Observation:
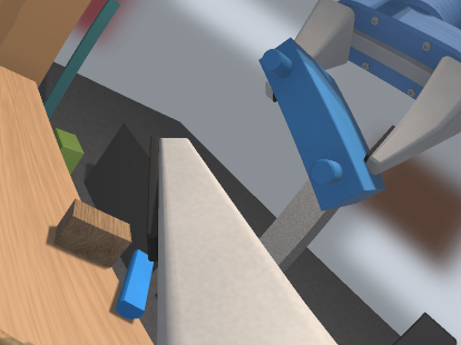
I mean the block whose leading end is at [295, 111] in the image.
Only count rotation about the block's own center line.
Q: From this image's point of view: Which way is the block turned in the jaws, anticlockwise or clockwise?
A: clockwise

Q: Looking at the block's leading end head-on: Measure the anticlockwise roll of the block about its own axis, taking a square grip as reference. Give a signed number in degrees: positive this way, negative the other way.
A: -28
